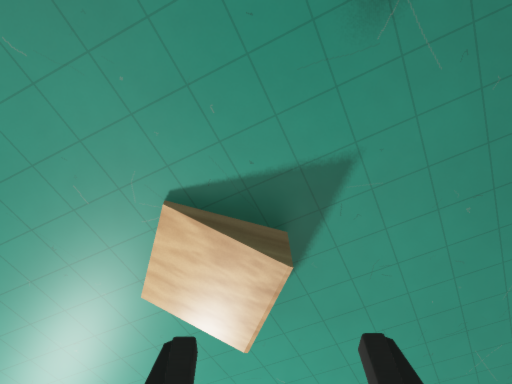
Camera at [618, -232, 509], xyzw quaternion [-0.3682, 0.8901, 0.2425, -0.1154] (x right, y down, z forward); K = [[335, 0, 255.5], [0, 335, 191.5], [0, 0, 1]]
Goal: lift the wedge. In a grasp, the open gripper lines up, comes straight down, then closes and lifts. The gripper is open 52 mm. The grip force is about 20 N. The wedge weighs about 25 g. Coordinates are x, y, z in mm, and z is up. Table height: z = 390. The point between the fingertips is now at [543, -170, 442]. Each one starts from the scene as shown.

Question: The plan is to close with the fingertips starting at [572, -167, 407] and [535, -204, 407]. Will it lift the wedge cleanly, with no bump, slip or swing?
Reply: No.

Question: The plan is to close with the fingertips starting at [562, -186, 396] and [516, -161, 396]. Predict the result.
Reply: It slips out as the fingers close.

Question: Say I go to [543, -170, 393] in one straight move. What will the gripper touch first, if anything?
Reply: The wedge
